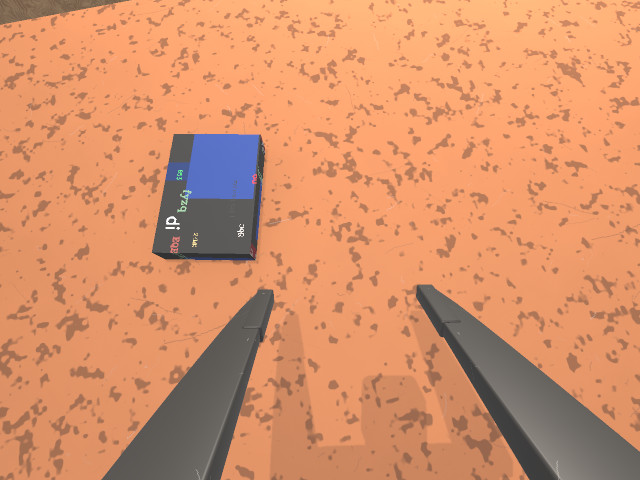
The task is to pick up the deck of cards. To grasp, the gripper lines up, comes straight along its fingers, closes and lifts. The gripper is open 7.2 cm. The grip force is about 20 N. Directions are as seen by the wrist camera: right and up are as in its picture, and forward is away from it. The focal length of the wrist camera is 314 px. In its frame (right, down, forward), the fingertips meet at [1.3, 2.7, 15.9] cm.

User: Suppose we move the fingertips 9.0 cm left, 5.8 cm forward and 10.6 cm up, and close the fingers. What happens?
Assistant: The fingers miss it, and close on air.
